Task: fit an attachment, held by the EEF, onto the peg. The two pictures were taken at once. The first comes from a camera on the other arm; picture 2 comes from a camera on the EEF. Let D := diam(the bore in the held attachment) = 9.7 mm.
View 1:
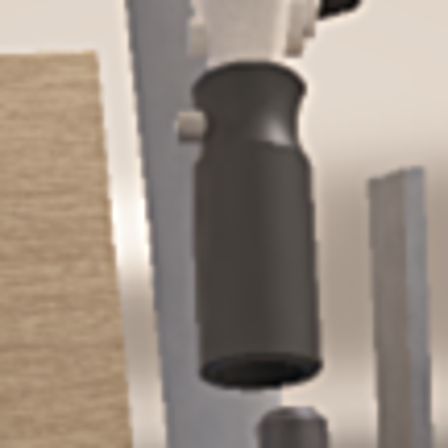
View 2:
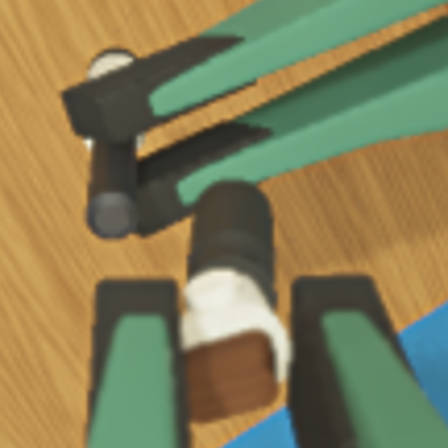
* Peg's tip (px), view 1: [290, 409]
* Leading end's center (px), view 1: [260, 374]
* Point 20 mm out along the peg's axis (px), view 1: [279, 252]
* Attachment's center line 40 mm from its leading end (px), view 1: [245, 31]
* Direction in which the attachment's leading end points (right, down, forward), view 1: [0.03, 0.98, -0.17]
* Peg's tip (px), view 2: [111, 220]
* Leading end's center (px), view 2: [232, 214]
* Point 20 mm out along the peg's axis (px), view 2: [110, 270]
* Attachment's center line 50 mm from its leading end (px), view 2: [228, 362]
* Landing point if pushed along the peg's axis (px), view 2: [232, 212]
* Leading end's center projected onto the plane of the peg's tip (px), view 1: [260, 382]
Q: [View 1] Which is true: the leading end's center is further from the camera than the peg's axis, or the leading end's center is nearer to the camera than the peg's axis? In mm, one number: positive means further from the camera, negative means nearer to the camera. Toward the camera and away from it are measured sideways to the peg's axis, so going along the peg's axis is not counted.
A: -19.9
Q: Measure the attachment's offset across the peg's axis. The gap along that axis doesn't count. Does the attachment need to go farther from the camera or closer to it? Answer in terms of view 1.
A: Farther from the camera, by 19.9 mm.
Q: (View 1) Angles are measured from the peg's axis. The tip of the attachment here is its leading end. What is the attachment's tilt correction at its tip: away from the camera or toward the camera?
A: The tip needs 6° away from the camera.
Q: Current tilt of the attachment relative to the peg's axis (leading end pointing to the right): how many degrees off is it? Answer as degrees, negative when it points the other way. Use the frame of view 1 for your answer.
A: -1
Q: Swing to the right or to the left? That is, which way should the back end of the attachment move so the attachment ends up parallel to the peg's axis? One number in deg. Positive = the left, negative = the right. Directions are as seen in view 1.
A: 1
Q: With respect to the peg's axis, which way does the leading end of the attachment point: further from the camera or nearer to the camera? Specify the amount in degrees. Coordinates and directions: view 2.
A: Further, 1°
